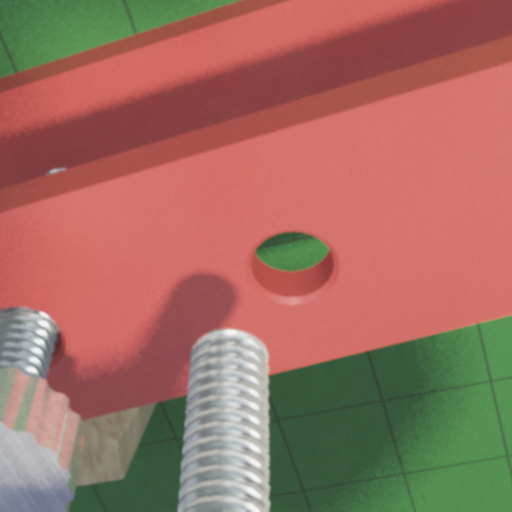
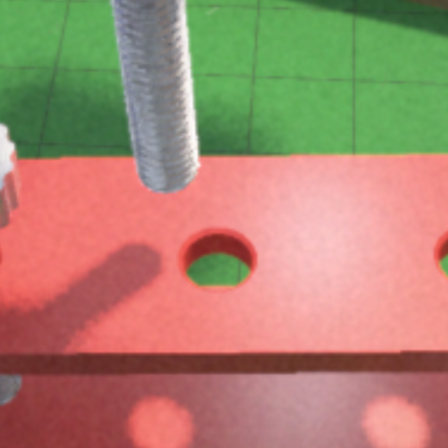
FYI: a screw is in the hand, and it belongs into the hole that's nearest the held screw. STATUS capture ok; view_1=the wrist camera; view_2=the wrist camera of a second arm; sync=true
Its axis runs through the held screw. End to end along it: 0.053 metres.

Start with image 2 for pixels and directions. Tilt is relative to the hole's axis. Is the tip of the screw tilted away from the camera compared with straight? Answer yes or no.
yes
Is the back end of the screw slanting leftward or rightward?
It slants leftward.
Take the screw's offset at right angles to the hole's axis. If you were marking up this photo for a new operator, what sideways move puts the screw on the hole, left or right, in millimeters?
Right, 6 mm
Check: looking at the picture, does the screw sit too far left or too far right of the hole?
Too far left
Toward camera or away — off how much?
3 mm away from the camera.
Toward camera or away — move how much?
3 mm toward the camera.
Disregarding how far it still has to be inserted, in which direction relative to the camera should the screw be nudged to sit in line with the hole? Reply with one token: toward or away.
toward
